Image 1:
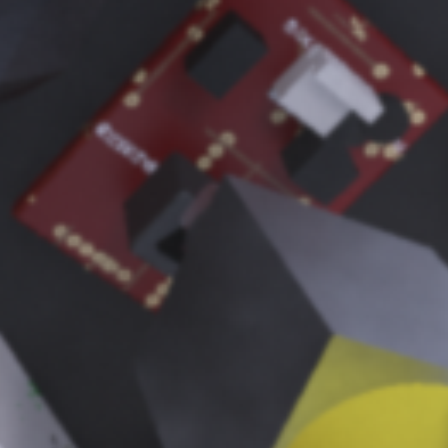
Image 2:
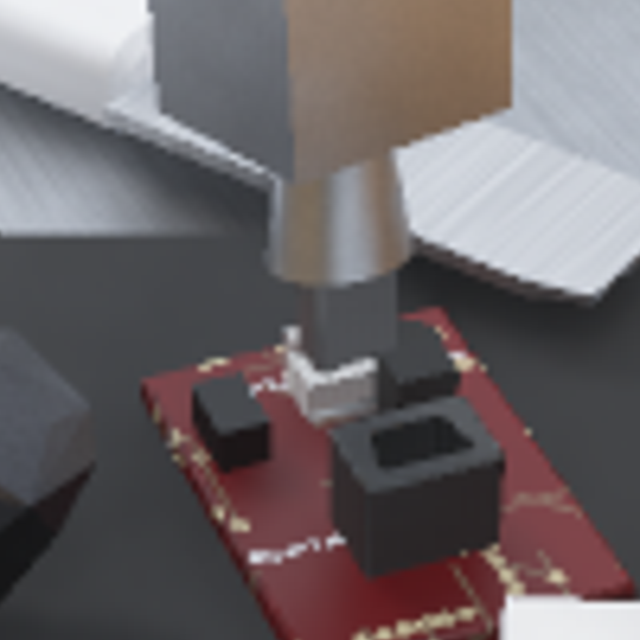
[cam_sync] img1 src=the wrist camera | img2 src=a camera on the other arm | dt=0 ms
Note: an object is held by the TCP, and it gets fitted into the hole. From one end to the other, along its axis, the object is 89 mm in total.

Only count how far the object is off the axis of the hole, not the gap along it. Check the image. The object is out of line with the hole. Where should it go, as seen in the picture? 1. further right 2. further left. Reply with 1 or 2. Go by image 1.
2

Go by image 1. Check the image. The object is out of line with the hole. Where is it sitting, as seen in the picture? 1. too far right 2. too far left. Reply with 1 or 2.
1

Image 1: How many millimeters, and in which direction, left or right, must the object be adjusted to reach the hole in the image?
4 mm, left

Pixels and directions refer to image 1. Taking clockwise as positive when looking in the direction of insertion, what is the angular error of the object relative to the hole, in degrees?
-15°

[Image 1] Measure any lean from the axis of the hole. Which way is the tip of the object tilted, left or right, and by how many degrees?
Left, 8 degrees

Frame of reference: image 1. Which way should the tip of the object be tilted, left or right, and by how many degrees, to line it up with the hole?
Right, 8 degrees

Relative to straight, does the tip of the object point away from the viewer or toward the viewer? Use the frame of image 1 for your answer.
away

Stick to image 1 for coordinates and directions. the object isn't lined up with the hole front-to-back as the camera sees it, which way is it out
forward, toward the camera
